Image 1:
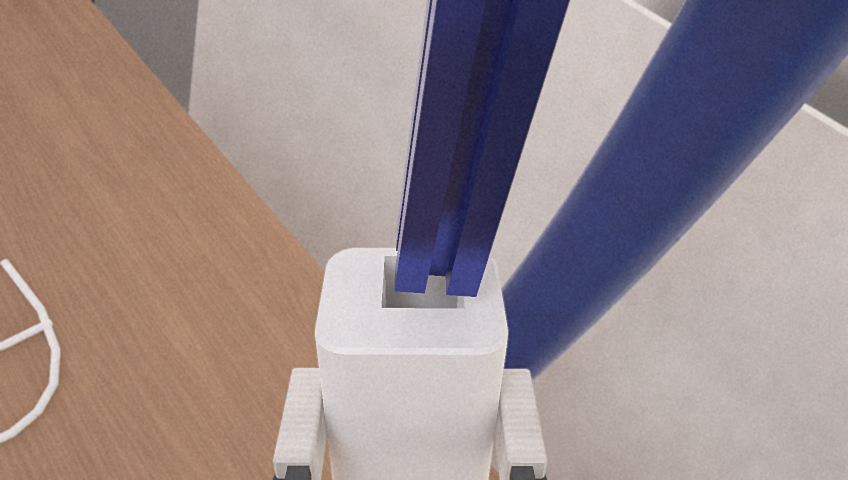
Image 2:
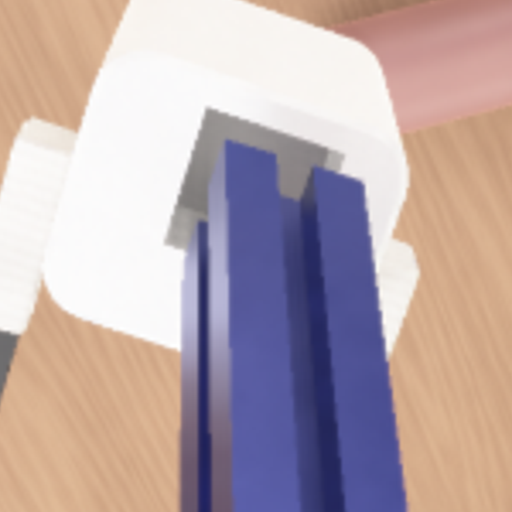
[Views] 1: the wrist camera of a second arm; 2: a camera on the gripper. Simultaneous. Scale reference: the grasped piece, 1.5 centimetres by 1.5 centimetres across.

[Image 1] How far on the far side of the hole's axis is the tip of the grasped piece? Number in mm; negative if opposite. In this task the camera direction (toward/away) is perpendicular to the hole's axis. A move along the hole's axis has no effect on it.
-1

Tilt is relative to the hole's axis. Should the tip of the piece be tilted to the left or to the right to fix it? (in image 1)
The tip should be tilted to the right.

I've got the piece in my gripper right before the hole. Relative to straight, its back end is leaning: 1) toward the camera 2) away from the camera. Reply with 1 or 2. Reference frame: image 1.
1

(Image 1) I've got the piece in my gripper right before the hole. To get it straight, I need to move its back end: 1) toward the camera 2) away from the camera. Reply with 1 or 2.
2
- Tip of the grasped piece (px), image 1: [435, 261]
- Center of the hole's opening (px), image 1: [422, 281]
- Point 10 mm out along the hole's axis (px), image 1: [423, 239]
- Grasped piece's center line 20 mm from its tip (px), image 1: [451, 187]
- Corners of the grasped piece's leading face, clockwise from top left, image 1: [396, 228], [472, 234], [476, 297], [394, 291]
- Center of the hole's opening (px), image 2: [253, 199]
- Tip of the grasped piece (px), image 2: [271, 222]
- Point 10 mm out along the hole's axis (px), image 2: [252, 221]
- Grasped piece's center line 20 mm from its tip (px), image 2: [277, 318]
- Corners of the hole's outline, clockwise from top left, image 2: [206, 105], [346, 153], [299, 289], [162, 244]
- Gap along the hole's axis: 5 mm
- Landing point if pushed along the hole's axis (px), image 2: [271, 211]
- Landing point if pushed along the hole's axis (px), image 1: [434, 283]
